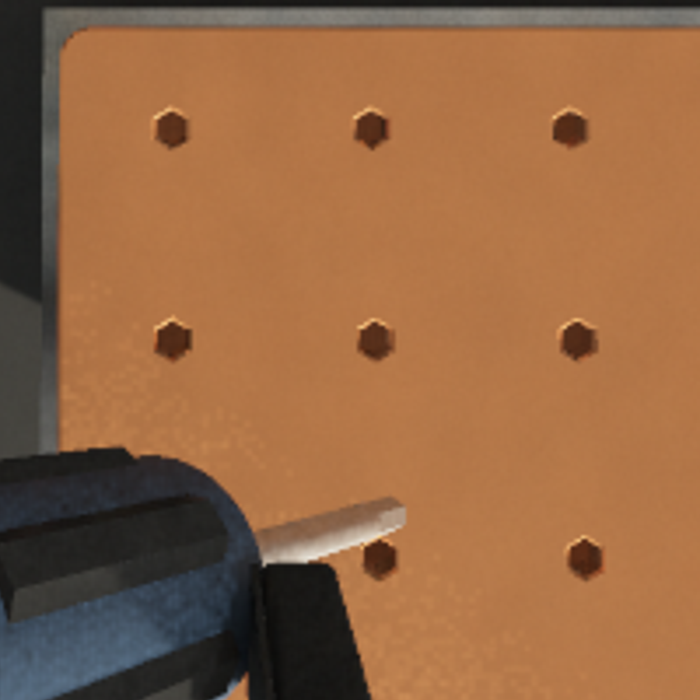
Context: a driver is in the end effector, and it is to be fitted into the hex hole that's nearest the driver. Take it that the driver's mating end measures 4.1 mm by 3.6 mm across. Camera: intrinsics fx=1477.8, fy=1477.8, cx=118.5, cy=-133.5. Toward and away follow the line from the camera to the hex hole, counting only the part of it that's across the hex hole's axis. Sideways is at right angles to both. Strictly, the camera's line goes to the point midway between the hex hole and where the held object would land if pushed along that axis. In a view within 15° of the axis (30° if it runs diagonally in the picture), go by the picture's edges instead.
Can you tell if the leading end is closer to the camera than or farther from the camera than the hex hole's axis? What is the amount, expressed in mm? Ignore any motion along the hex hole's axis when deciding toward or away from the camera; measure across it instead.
closer, 7.6 mm
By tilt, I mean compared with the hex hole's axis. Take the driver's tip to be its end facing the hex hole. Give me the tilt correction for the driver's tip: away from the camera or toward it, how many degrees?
Toward the camera, 24°
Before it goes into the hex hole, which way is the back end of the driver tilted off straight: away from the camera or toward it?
The back end is tilted 24° toward the camera.
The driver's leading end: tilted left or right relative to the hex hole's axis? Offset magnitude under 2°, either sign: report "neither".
right
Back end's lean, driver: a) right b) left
b
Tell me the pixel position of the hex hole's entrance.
x=379, y=558
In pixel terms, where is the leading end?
x=392, y=513
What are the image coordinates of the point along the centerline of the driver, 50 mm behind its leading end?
x=222, y=564
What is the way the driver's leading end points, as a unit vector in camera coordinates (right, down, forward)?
[0.48, 0.27, 0.84]
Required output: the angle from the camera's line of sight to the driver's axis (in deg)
20°
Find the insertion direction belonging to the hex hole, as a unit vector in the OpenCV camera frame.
[0.00, 0.11, 0.99]
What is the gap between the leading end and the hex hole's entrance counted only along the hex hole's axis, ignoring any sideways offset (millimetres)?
9.5 mm
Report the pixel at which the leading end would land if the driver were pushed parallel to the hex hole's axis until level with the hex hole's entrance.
x=378, y=489
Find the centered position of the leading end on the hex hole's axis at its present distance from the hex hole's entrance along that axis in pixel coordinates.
x=393, y=585
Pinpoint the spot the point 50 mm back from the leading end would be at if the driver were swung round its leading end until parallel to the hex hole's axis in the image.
x=493, y=691
